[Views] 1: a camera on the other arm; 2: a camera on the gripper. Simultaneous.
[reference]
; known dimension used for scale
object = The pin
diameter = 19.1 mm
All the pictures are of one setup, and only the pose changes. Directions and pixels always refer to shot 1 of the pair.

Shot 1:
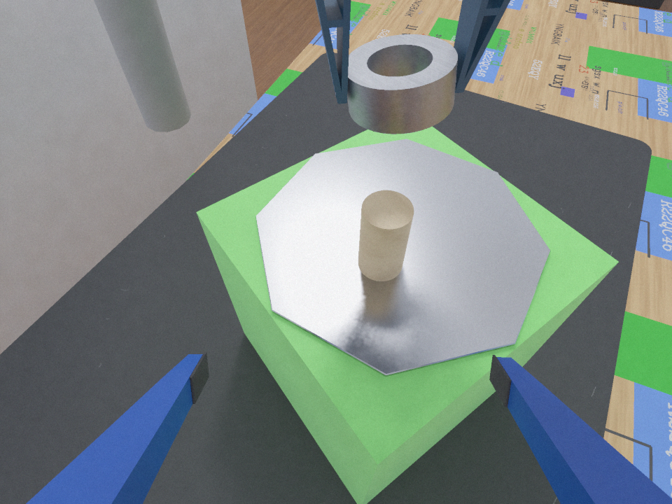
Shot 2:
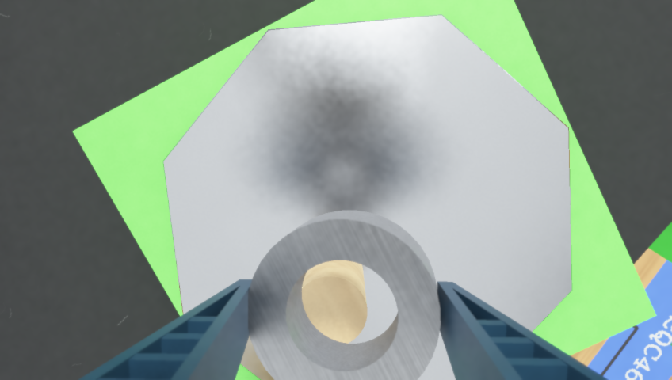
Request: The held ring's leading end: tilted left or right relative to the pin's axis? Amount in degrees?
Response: 8 deg right
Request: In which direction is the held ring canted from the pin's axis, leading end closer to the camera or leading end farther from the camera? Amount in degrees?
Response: 2 deg closer
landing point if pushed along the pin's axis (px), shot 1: x=390, y=177

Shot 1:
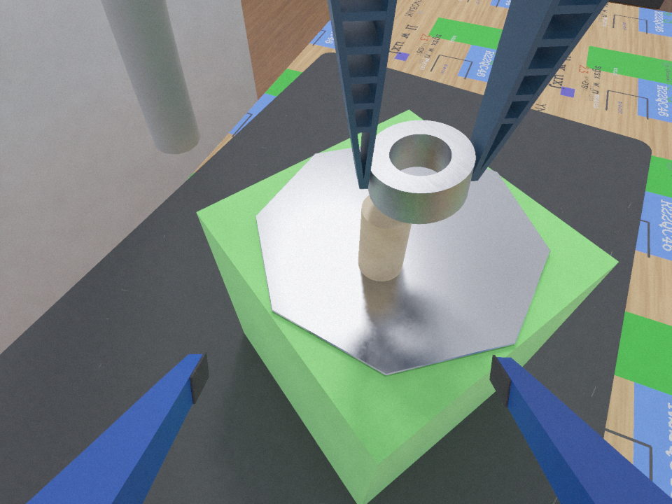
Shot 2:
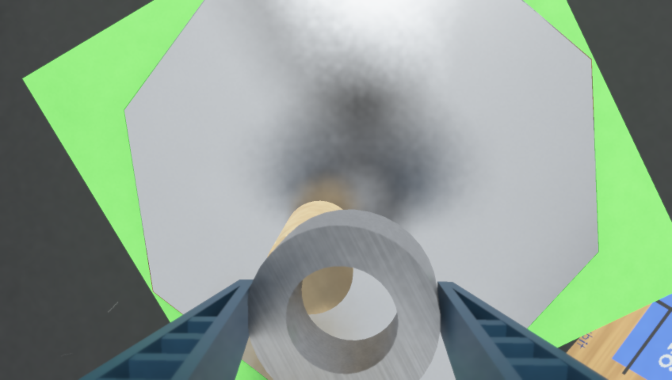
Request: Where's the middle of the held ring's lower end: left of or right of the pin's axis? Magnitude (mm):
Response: 8.9 mm right
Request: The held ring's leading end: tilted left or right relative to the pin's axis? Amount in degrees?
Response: 5 deg right
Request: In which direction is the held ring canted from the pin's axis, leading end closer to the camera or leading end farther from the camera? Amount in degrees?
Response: 2 deg farther
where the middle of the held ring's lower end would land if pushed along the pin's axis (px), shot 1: x=412, y=208

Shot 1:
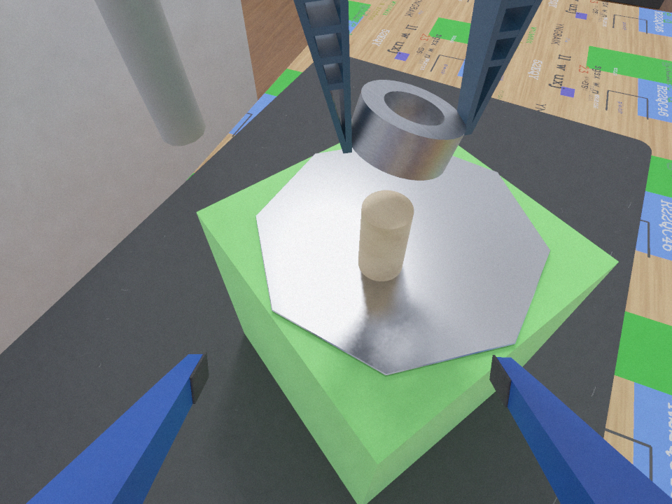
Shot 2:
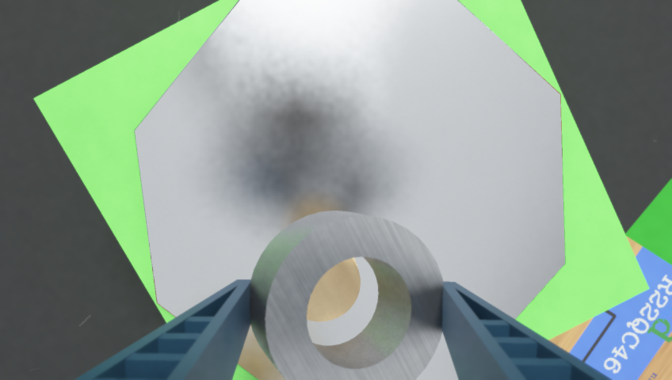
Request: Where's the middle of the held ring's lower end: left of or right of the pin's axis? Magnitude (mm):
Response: 0.2 mm right
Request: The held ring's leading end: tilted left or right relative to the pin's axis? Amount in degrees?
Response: 14 deg left
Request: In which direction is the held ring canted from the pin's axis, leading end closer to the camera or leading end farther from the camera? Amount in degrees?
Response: 11 deg closer
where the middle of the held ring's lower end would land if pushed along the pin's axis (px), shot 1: x=389, y=199

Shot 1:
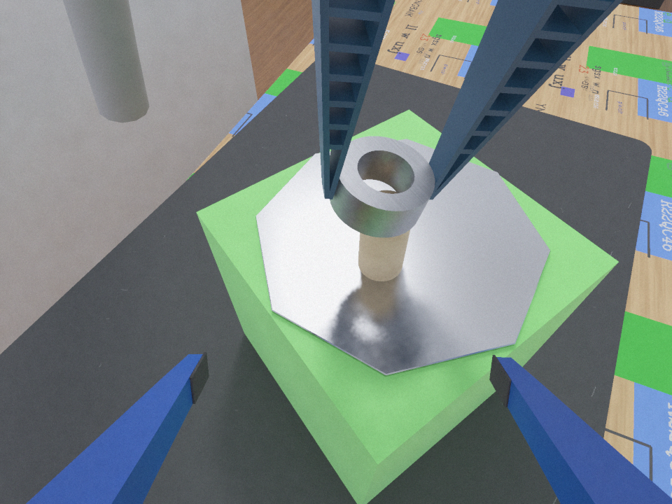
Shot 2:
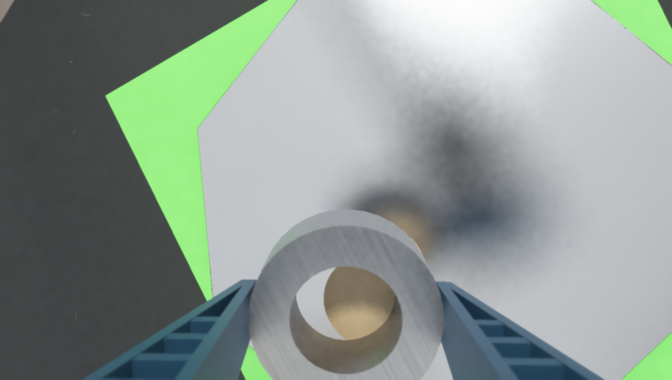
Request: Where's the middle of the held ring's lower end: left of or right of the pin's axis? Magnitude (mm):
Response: 4.9 mm left
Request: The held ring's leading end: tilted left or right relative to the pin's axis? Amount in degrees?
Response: 11 deg left
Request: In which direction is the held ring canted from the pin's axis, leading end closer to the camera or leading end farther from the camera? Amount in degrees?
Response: 1 deg farther
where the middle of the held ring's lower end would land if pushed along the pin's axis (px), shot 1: x=374, y=205

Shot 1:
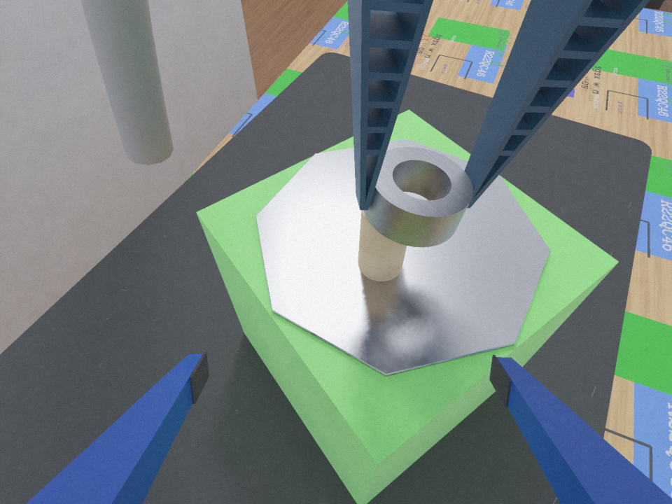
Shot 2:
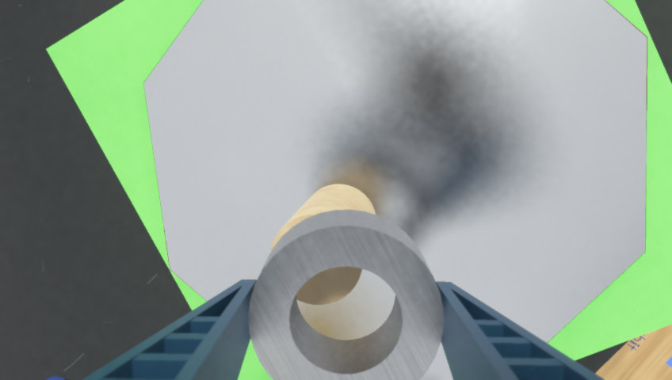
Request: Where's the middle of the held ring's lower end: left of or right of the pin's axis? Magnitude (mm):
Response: 8.1 mm right
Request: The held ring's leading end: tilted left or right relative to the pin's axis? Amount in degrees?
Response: 7 deg left
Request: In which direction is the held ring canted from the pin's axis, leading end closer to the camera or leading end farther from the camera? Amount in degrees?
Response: 5 deg closer
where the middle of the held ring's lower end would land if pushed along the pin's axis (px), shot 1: x=409, y=217
